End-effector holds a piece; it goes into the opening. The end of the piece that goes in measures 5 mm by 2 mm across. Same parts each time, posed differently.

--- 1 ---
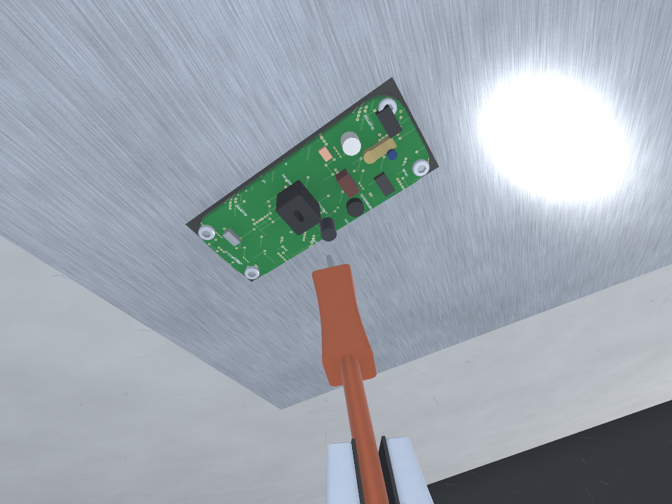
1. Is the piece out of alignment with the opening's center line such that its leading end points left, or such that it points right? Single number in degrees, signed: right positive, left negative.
-1.7
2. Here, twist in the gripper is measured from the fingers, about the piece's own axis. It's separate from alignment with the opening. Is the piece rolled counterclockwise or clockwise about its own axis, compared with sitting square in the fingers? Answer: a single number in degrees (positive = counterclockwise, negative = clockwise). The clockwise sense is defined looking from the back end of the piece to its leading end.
12.2
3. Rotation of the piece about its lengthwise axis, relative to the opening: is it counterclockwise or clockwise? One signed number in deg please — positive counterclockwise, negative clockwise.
-23.4
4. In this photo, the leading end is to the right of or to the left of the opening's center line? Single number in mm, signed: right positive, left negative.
9.8
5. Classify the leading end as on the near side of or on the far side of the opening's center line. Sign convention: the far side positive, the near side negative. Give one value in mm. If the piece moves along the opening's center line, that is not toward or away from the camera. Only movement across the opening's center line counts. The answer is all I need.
3.0
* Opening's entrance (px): [299, 216]
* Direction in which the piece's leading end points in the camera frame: [-0.13, -0.59, 0.80]
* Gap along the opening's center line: 25.3 mm

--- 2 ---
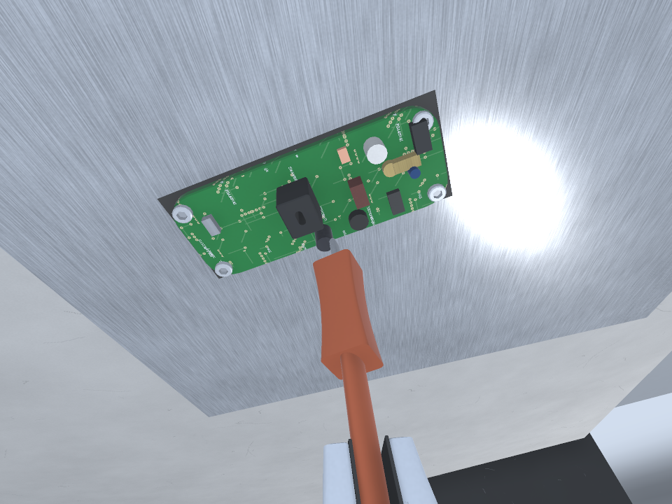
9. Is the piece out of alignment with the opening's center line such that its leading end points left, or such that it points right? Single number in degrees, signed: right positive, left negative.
0.9
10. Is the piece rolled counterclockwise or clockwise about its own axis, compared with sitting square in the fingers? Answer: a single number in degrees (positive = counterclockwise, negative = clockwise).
27.6
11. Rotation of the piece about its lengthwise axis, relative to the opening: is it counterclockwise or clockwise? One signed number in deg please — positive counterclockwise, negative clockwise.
6.2
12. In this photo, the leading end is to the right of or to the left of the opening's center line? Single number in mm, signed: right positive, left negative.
10.1
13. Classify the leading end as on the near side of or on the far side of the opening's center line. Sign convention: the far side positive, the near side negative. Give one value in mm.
5.1
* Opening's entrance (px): [300, 218]
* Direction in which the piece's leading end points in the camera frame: [-0.11, -0.68, 0.73]
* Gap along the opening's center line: 9.4 mm

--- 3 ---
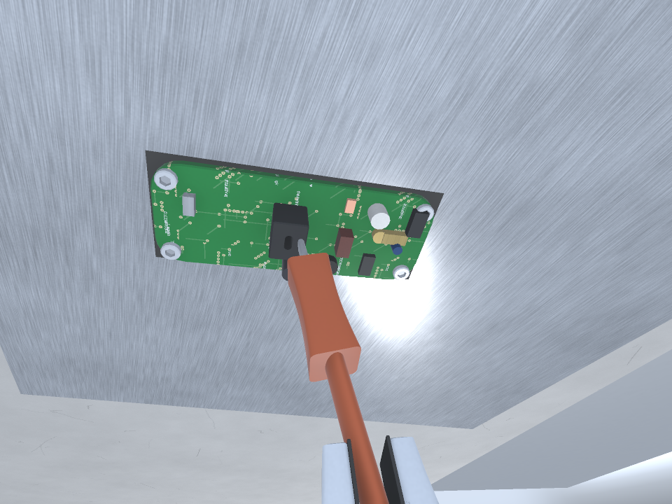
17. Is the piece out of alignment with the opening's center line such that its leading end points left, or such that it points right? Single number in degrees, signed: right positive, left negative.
-8.8
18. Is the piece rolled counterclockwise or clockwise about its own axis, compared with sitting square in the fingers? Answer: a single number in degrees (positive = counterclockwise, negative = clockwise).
-1.2
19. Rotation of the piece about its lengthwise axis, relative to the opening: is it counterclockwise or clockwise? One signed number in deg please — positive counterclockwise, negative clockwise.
9.0
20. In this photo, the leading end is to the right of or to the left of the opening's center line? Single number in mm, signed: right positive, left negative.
4.0
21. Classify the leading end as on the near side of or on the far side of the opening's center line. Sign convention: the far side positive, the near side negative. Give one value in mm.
-2.2
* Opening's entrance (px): [288, 242]
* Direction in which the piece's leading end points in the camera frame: [-0.25, -0.67, 0.70]
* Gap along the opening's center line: 3.8 mm

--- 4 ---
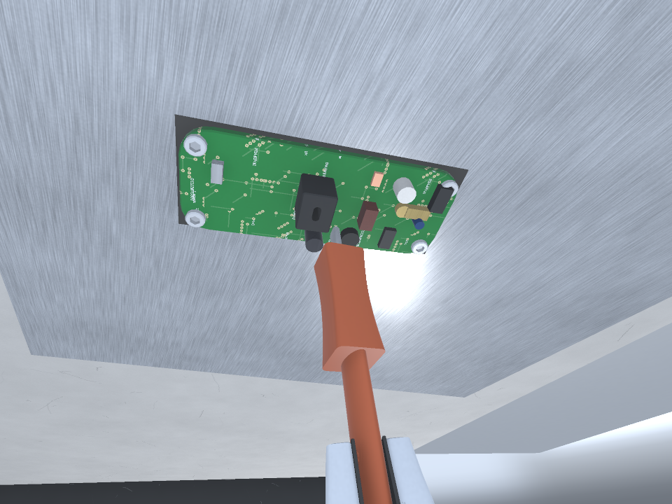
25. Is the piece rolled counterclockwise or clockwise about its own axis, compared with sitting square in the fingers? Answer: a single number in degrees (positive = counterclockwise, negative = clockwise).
-16.9
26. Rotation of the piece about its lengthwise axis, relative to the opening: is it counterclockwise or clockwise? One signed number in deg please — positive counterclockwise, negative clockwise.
-5.5
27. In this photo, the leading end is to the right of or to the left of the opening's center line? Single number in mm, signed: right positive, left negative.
5.1
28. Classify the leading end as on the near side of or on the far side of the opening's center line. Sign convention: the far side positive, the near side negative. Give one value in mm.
0.8
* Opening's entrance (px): [316, 214]
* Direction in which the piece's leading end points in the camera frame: [-0.10, -0.74, 0.67]
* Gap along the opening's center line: 9.4 mm

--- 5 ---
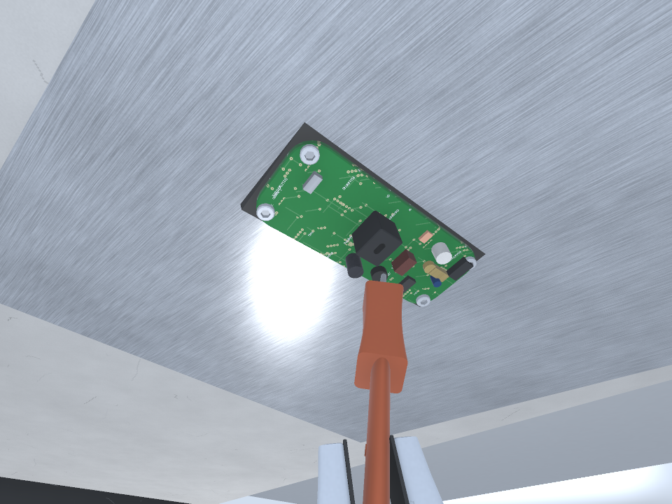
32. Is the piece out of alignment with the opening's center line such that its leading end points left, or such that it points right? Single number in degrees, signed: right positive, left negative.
9.5
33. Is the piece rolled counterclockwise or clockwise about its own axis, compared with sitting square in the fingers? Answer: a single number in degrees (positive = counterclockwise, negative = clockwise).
-2.4
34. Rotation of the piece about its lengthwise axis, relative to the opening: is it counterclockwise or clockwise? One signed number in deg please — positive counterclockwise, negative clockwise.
35.0
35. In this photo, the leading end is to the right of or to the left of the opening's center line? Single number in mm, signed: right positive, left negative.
-1.8
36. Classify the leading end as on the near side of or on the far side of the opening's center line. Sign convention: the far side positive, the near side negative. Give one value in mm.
1.1
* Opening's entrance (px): [379, 248]
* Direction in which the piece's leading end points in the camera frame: [0.13, -0.48, 0.87]
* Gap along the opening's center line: 15.0 mm

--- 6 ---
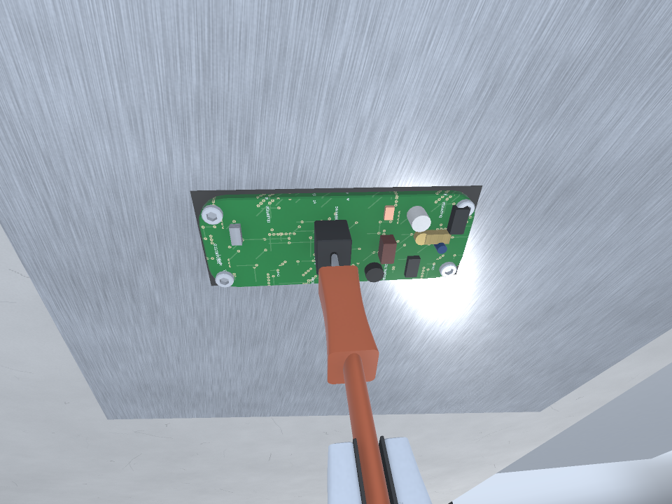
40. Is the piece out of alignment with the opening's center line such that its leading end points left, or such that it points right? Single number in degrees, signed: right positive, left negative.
0.0
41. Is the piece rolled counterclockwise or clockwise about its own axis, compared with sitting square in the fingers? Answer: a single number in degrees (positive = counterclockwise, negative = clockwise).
0.0
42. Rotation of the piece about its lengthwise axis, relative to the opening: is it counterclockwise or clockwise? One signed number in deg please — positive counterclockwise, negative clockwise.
0.0
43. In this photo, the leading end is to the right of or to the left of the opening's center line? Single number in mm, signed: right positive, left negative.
0.0
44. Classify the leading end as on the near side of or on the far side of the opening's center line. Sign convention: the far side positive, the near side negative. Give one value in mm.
0.0
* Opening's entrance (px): [333, 258]
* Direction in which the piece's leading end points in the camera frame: [-0.11, -0.59, 0.80]
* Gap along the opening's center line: 0.2 mm

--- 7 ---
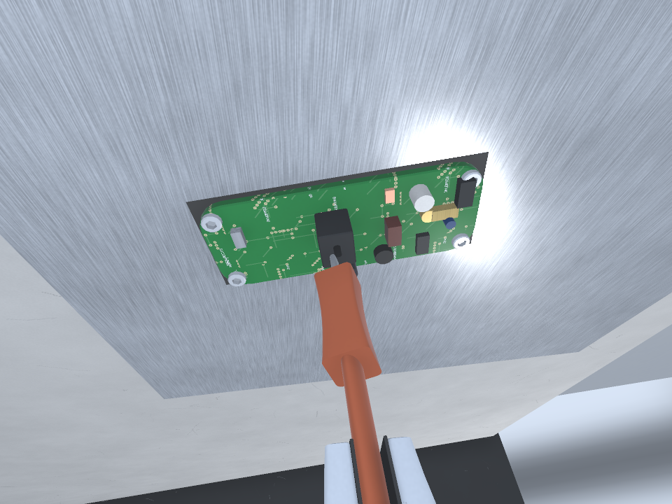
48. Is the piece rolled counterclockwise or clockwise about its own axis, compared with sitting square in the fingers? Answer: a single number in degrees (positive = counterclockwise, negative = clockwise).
22.3
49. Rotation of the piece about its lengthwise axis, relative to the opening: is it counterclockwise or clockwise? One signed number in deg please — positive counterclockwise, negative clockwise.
13.0
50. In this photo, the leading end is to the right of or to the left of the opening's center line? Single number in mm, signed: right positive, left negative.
-1.7
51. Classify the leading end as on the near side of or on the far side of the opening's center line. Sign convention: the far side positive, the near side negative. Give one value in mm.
2.8
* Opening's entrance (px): [337, 251]
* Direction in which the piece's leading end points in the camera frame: [-0.11, -0.59, 0.80]
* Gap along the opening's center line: 0.4 mm

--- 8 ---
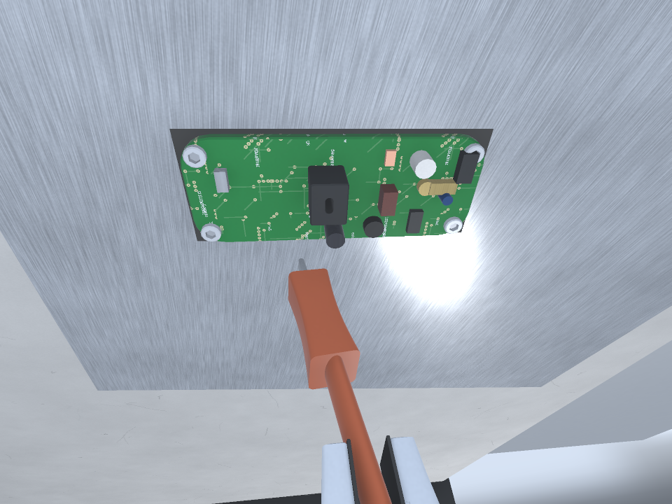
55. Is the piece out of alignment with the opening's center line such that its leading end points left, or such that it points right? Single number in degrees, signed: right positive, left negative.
-9.0
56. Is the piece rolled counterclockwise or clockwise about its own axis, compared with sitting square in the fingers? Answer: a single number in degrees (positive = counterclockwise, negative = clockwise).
-3.2
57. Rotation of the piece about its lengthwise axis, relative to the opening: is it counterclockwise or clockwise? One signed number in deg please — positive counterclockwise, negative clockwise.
-3.5
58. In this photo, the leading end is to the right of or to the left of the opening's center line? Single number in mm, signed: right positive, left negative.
-11.2
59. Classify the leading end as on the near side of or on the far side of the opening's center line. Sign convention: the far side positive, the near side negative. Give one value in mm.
19.9
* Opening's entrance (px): [329, 206]
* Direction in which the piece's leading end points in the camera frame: [-0.26, -0.57, 0.78]
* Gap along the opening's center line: 2.7 mm
